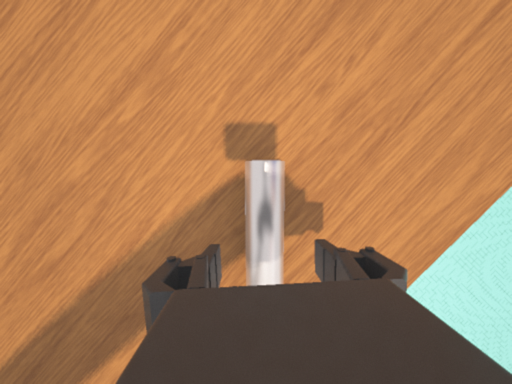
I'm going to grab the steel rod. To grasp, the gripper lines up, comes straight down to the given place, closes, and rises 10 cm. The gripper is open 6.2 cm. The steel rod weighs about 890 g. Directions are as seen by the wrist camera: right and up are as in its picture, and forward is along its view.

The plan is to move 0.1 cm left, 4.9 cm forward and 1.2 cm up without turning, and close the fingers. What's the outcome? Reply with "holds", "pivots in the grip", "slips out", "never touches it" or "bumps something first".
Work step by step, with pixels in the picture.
Open fingertips: [229, 228] and [297, 225]
Their height above the table: 1.6 cm
Way in: clear.
The fingers overlap it by 1.9 cm from their tips.
Width at the pads: 3.4 cm
Once gripped, the pads press on it head-on.
Weight: about 890 g
Center of mass: [264, 229], 0.2 cm horizontally from the middle of where it's gripped
The pads can hold that.
Answer: holds
